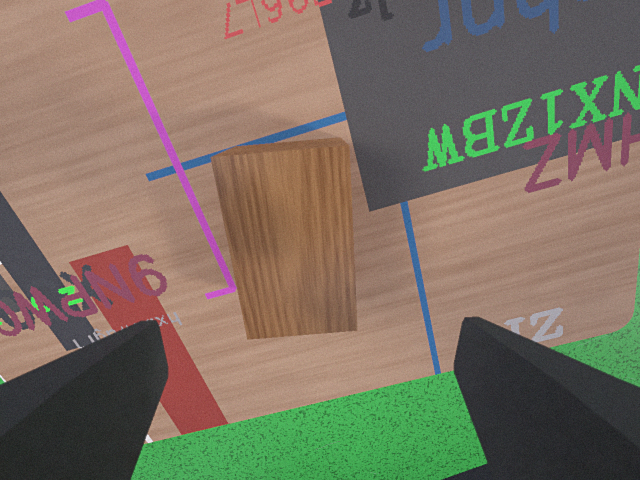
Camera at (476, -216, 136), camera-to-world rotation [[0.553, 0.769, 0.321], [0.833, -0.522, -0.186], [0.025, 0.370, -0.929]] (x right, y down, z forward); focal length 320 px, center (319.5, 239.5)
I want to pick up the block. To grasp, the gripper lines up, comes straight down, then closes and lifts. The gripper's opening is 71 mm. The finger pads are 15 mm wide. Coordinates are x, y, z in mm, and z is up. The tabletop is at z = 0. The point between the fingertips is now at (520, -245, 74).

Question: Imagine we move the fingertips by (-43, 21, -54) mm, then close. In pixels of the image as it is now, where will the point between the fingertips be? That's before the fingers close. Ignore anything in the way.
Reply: (291, 126)

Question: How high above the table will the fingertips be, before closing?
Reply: 20 mm

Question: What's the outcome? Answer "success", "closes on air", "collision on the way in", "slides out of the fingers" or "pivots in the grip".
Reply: success

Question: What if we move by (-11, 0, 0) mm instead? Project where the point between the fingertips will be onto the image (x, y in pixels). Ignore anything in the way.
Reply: (286, 314)

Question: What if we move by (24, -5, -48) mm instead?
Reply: (334, 311)

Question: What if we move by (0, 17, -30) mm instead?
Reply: (356, 257)

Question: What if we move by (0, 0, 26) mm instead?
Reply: (313, 450)
